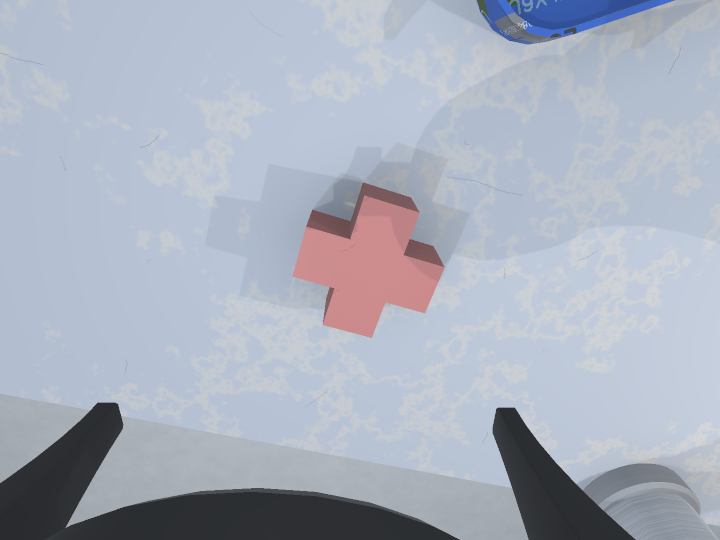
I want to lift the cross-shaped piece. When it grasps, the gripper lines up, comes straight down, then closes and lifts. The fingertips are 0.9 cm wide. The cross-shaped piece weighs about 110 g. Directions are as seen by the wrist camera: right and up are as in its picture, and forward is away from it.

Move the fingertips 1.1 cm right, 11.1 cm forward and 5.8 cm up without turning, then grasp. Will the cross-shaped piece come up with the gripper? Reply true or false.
true

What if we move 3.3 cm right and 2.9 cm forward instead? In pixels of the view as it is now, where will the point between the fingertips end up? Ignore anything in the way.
(417, 386)

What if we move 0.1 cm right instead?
(313, 416)
